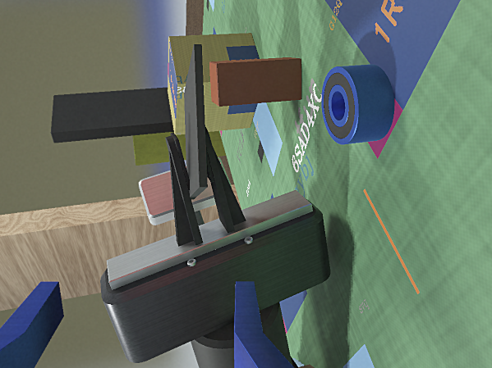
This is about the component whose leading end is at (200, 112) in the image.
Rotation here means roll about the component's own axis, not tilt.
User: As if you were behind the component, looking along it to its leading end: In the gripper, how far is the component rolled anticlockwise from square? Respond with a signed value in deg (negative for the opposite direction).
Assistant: +16.9
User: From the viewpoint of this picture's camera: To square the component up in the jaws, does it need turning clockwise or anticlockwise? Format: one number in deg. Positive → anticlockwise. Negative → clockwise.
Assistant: +16.9
